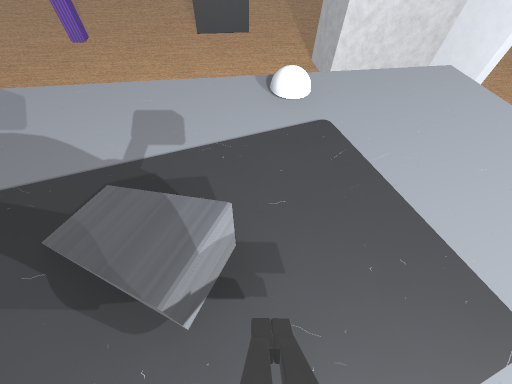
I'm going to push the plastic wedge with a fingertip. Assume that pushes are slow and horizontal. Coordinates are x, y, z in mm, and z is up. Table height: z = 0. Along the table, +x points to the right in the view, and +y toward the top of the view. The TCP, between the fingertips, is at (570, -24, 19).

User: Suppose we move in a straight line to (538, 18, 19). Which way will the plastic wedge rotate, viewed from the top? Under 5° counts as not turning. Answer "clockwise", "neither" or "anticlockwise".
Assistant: anticlockwise

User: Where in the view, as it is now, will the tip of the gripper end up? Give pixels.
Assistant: (212, 241)

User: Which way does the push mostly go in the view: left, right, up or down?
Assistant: up

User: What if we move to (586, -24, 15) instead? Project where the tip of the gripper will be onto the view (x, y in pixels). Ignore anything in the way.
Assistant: (301, 326)

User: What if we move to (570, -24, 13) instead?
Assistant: (269, 326)

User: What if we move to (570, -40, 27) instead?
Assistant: (273, 365)
